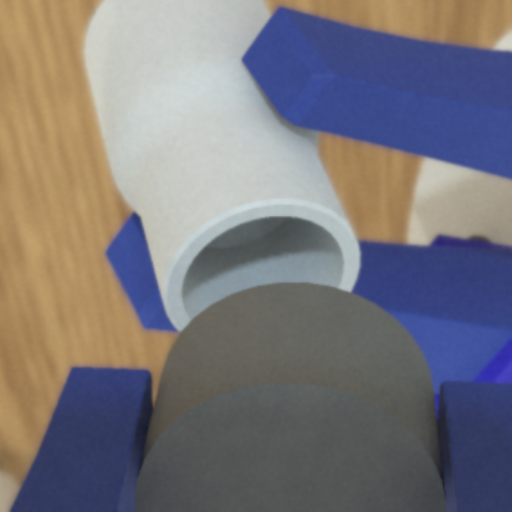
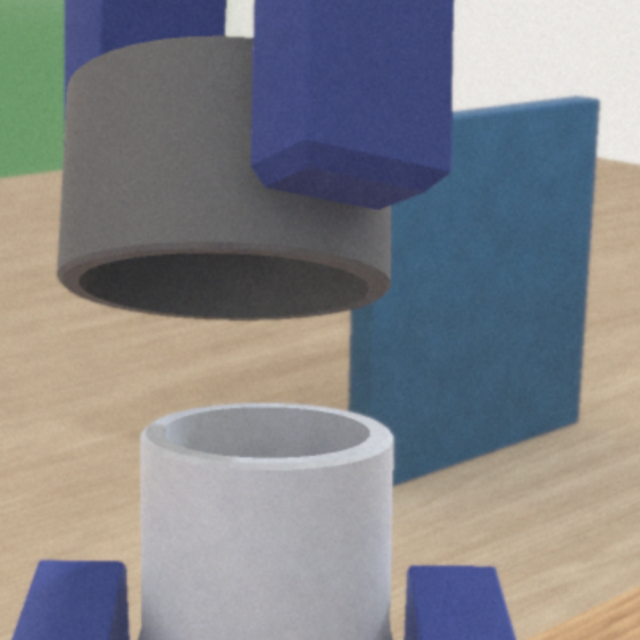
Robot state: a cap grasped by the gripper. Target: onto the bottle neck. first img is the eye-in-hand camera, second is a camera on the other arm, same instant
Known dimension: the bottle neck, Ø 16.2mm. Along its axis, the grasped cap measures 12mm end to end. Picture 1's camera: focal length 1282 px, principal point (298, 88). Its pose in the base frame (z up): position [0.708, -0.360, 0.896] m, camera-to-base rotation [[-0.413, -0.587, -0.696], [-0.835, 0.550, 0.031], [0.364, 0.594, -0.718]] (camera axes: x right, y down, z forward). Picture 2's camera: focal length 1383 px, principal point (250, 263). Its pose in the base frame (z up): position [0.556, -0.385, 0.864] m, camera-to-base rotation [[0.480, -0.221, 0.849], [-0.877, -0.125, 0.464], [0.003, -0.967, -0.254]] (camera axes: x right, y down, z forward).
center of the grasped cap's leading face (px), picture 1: (296, 398)
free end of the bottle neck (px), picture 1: (264, 281)
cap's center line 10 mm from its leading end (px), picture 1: (291, 488)
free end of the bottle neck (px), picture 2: (266, 430)
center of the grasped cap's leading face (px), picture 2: (224, 288)
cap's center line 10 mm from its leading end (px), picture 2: (228, 135)
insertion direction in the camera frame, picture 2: [0.00, 0.99, 0.13]
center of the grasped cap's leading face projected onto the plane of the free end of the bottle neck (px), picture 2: (223, 438)
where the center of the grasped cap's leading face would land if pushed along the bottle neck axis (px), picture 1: (265, 310)
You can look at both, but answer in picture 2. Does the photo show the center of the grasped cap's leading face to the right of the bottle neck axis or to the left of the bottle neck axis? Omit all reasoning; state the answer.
left
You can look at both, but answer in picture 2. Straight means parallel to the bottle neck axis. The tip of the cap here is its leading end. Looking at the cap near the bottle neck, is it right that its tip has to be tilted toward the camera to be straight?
No
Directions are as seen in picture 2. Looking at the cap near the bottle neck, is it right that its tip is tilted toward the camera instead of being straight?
Yes
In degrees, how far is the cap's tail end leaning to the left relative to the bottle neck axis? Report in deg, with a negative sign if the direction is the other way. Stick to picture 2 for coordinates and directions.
-1
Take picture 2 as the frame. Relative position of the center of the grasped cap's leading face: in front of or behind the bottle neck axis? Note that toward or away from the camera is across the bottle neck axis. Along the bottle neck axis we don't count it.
in front
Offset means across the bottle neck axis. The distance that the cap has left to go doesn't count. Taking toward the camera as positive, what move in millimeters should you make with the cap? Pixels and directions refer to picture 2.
-1.9 mm
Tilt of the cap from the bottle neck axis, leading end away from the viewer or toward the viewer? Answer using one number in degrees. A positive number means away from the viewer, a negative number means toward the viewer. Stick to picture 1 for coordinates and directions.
16
